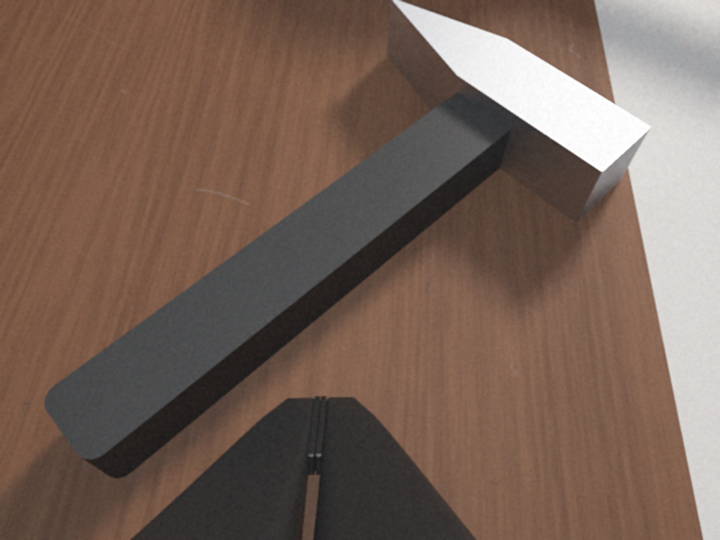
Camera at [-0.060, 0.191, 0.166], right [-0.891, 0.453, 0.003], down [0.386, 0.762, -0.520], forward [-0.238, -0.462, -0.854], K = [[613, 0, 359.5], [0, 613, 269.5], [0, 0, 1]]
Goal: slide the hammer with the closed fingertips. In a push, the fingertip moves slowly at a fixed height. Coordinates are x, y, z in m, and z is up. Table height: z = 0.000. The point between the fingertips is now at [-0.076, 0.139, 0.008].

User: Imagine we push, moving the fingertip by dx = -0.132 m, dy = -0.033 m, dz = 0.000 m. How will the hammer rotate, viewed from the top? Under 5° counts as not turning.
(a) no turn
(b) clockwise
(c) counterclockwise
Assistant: c
